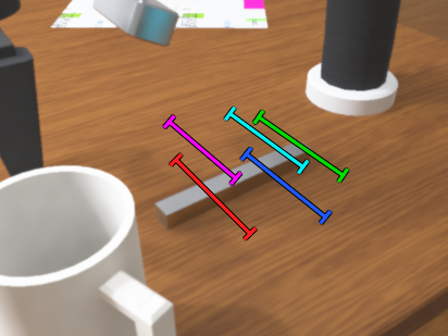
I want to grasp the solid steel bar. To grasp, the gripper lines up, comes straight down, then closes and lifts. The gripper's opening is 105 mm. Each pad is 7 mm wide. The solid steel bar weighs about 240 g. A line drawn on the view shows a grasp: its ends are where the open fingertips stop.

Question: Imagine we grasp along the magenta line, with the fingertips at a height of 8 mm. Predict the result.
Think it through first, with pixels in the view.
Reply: Open fingertips: (169, 121) and (235, 178)
Way in: a finger hits the solid steel bar at (232, 174).
Answer: A finger hits the solid steel bar on the way in.
